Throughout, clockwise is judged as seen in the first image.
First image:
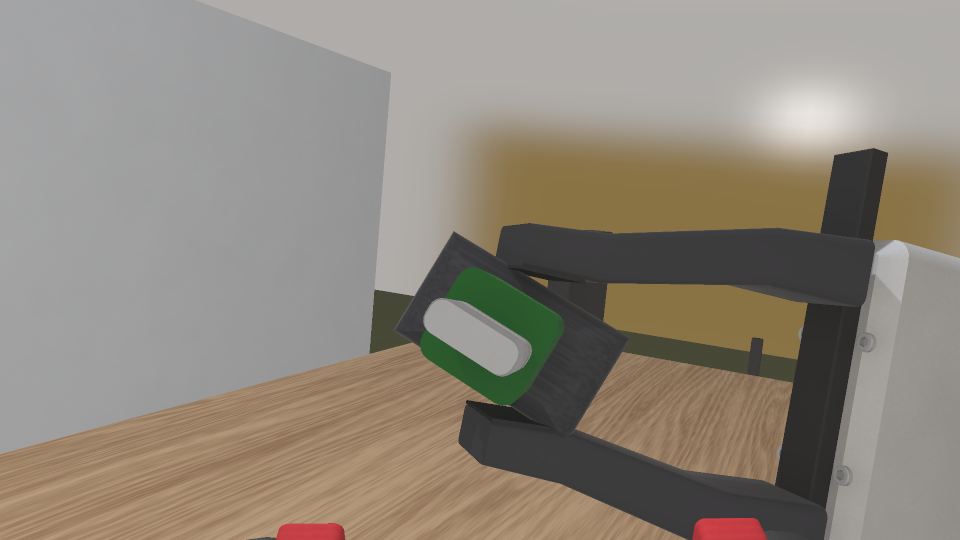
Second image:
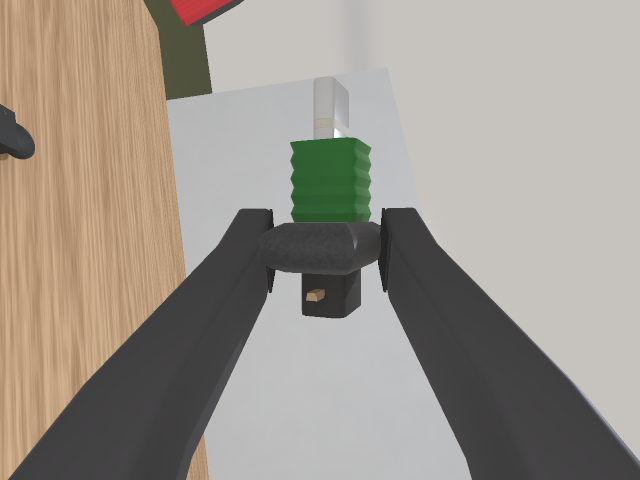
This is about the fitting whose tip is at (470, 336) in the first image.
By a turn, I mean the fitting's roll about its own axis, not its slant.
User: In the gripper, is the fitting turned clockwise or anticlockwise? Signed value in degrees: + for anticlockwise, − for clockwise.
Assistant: -20
